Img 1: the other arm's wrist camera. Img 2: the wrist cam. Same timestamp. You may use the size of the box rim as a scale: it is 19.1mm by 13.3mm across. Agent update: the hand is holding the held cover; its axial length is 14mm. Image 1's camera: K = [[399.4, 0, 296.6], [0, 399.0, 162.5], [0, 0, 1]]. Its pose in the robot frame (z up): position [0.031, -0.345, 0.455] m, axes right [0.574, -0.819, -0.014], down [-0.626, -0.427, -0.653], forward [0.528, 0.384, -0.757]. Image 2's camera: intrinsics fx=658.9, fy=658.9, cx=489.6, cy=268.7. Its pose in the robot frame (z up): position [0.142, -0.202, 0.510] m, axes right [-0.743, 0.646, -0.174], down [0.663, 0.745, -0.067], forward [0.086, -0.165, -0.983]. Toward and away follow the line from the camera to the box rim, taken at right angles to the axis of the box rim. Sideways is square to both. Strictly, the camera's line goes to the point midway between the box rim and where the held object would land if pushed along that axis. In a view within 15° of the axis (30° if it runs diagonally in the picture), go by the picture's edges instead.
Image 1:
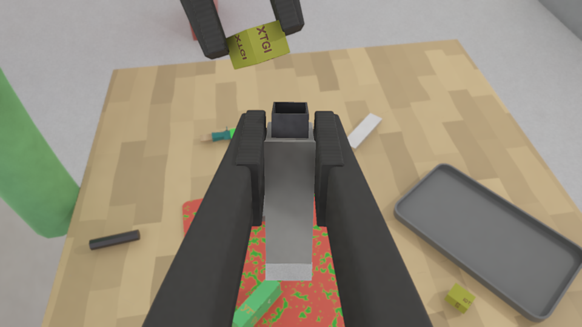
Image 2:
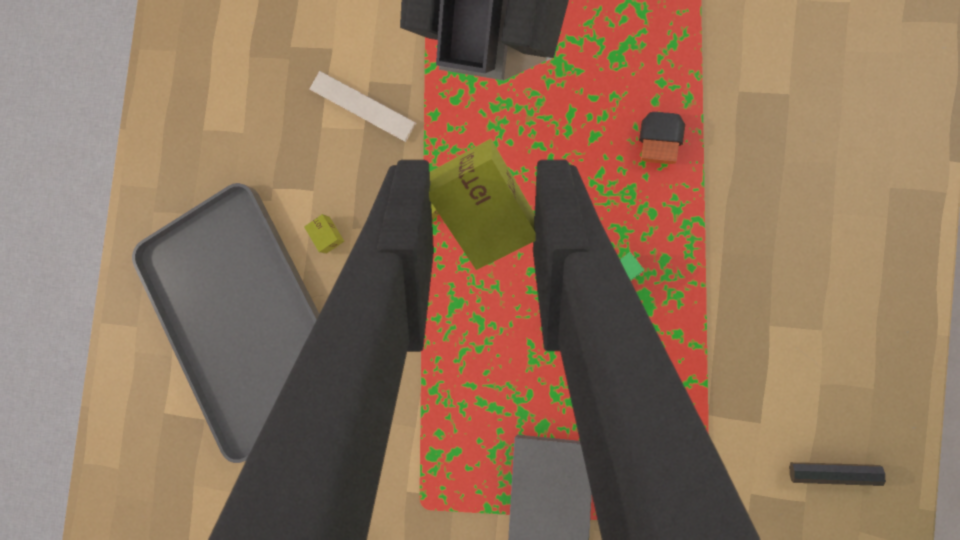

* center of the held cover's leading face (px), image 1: (261, 61)
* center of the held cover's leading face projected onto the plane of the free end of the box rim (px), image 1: (262, 88)
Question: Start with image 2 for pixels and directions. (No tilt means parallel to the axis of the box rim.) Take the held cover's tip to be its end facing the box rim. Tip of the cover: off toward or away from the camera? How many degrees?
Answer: Away, 12°
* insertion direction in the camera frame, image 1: [-0.02, 0.93, 0.37]
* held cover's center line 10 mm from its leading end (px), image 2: (483, 209)
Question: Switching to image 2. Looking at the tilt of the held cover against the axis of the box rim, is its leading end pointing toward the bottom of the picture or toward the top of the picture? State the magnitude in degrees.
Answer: up, 14 degrees
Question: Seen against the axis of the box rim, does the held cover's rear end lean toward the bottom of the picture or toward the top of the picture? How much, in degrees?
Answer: down, 14 degrees
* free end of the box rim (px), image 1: (290, 107)
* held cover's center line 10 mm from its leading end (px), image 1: (254, 39)
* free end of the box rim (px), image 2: (463, 29)
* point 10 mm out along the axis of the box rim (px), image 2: (449, 32)
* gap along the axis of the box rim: 12 mm
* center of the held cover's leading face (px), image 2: (483, 192)
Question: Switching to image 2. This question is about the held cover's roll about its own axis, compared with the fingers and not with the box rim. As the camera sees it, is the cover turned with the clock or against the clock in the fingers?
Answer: against
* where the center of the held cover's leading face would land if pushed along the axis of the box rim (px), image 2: (496, 180)
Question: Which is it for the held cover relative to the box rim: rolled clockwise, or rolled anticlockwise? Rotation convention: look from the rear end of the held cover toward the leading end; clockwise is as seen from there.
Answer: anticlockwise
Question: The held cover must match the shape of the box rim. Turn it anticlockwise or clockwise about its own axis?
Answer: clockwise
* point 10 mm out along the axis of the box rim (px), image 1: (290, 80)
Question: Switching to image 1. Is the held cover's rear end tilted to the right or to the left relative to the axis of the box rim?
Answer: left
